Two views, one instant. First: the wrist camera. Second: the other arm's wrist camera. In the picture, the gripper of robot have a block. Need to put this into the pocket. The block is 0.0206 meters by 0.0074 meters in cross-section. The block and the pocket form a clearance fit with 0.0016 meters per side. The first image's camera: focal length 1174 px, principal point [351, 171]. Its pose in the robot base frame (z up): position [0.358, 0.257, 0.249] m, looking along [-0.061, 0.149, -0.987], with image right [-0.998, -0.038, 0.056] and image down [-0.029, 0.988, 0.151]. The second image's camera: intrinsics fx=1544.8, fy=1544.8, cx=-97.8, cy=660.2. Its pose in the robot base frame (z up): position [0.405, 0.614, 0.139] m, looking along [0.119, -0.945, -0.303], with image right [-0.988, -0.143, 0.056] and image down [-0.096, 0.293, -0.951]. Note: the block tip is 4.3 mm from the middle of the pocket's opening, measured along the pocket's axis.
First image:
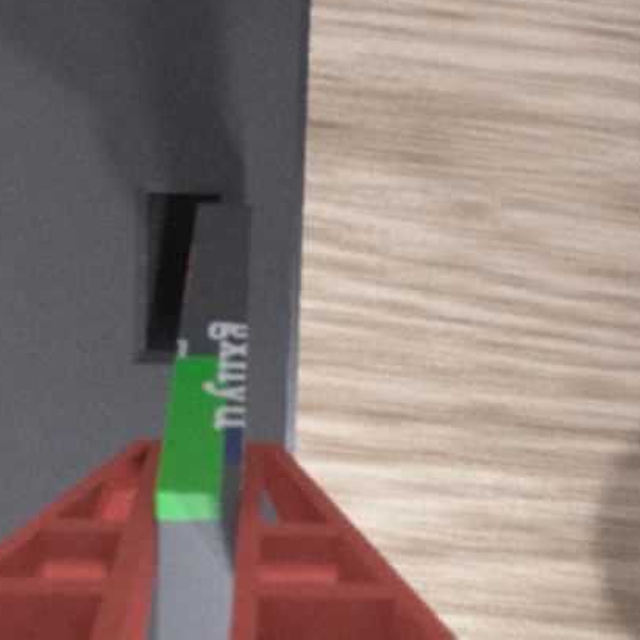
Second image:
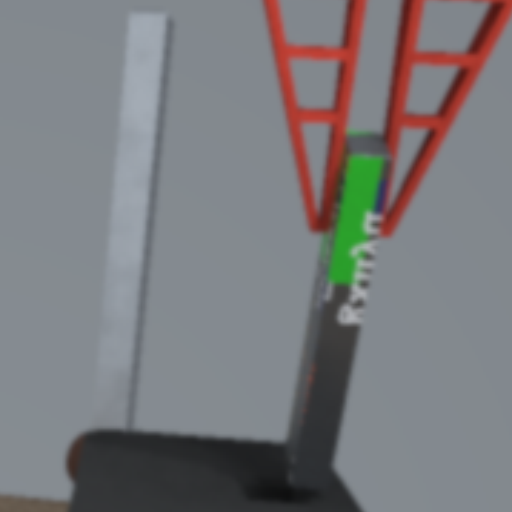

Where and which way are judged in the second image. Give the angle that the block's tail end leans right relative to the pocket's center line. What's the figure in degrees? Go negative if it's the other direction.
2
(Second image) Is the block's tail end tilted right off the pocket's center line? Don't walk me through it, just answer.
Yes
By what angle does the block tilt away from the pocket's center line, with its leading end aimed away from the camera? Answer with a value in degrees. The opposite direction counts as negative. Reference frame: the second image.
13
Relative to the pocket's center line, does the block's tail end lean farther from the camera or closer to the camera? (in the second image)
Closer
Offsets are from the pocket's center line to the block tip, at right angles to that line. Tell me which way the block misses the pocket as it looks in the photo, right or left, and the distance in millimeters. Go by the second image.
Right, 6 millimeters
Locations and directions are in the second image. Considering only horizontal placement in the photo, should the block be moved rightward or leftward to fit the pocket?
It should be moved leftward.
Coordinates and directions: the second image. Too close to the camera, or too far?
Too far.
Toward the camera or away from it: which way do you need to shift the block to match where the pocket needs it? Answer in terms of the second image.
Toward
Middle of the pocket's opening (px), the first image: [181, 275]
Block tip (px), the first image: [223, 270]
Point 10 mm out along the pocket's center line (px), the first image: [175, 292]
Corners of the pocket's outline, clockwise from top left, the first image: [146, 193], [220, 195], [216, 355], [143, 353]
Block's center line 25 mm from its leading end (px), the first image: [215, 362]
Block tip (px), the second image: [305, 469]
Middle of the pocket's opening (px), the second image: [272, 489]
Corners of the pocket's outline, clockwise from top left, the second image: [242, 476], [293, 480], [305, 503], [250, 498]
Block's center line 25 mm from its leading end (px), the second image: [328, 349]
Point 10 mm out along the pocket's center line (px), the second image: [279, 440]
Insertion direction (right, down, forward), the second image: [-0.06, 0.95, 0.30]
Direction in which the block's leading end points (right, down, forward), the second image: [-0.04, 0.86, 0.51]
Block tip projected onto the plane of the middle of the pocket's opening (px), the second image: [303, 490]
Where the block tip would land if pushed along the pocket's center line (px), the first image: [225, 263]
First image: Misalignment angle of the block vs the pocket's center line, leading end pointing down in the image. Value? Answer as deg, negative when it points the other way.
-13
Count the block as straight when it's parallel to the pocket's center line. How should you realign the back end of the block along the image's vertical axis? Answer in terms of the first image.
Tilt it up
